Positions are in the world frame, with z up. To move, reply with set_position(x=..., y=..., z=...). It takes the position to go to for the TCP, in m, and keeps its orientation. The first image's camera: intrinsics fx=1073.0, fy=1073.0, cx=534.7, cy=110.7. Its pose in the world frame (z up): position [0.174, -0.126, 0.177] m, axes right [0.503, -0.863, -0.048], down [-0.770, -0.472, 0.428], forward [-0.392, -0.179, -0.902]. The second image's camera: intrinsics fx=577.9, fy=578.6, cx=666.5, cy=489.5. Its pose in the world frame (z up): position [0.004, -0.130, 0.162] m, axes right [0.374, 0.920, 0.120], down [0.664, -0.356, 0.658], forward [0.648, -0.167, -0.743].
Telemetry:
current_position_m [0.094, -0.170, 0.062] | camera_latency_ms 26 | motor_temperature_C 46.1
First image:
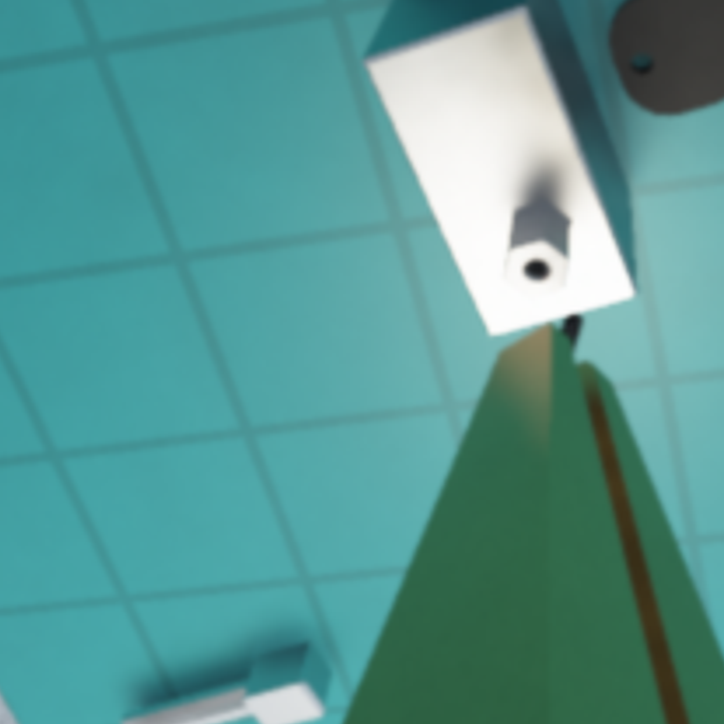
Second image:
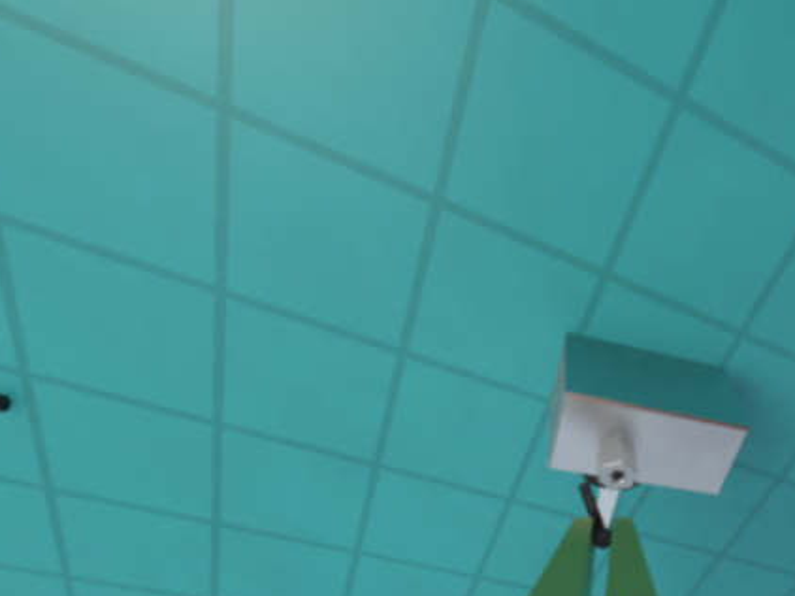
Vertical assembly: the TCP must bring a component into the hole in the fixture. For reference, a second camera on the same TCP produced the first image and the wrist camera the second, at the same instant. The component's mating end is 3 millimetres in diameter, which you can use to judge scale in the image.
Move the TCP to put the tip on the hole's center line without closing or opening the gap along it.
set_position(x=0.097, y=-0.162, z=0.062)

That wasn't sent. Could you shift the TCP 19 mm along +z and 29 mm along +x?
set_position(x=0.123, y=-0.170, z=0.081)

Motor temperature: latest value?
46.1 C
